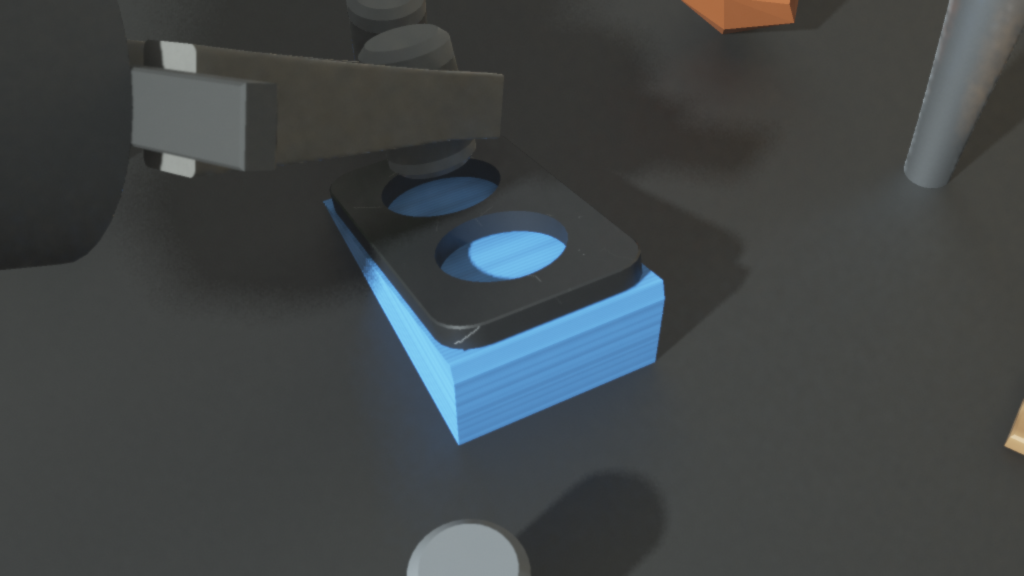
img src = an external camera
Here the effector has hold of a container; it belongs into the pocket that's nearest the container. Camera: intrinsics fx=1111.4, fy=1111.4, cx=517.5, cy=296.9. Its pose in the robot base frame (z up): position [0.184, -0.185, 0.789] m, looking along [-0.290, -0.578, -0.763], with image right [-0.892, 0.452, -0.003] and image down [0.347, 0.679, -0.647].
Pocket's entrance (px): (440, 185)
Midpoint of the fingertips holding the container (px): (445, 99)
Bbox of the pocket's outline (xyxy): [381, 157, 500, 216]
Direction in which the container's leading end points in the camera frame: [0.20, 0.84, 0.50]
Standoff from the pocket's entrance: 8.3 mm
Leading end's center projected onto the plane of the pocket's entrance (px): (441, 194)

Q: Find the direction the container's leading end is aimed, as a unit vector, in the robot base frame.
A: [-0.03, 0.37, -0.93]

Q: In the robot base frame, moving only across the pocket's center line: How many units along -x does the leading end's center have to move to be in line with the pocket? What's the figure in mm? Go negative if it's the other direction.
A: 1.6

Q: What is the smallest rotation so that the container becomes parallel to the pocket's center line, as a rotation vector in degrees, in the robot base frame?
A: [-4, -2, -1]

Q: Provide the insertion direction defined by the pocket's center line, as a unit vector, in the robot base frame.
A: [0.00, 0.31, -0.95]

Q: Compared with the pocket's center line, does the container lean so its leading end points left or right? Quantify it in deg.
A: Right, 3 deg

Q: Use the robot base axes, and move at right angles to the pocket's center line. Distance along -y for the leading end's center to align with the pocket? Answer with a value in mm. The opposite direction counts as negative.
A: 3.9

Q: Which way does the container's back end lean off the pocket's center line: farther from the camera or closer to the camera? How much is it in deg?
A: Farther, 3 deg

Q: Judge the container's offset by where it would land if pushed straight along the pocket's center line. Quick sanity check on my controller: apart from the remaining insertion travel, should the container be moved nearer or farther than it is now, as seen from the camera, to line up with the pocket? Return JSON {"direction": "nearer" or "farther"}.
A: {"direction": "farther"}

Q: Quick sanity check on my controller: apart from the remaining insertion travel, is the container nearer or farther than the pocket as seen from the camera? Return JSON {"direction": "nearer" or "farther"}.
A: {"direction": "nearer"}
